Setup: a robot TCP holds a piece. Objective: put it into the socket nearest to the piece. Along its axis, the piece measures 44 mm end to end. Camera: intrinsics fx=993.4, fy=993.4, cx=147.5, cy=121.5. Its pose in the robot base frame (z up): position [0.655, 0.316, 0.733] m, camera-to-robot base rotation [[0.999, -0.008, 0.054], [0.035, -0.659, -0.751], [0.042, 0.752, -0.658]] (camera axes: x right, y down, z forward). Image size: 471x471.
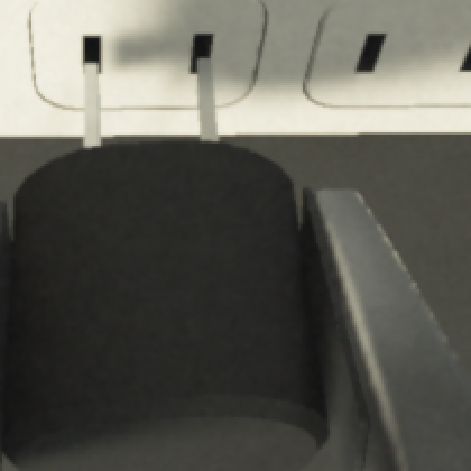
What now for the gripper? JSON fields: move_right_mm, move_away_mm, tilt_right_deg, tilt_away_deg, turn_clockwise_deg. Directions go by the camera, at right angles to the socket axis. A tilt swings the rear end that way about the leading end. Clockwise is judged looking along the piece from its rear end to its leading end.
{"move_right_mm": 0.0, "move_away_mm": -0.1, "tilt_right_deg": 0, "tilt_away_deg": 0, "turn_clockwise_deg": 4}
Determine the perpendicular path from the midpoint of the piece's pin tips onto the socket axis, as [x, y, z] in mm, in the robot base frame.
[0.0, 0.1, 0.0]
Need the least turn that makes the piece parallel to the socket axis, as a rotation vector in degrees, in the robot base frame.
[0, 0, 0]
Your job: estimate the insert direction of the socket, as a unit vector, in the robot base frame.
[0.00, 0.09, -1.00]
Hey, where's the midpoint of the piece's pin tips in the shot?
(147, 76)
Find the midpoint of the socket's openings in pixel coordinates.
(146, 54)
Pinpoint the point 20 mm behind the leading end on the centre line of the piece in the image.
(155, 228)
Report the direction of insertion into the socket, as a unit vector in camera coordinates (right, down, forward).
[-0.04, -0.81, 0.59]
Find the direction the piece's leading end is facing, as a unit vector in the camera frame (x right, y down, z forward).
[-0.04, -0.81, 0.59]
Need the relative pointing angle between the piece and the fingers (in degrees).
20 degrees
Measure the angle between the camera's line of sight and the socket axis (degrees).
50 degrees
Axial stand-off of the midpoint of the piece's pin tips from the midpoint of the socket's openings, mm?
3.1 mm
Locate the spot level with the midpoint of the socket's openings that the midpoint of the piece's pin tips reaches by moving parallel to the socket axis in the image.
(146, 55)
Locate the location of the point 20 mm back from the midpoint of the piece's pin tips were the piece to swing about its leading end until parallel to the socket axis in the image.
(155, 228)
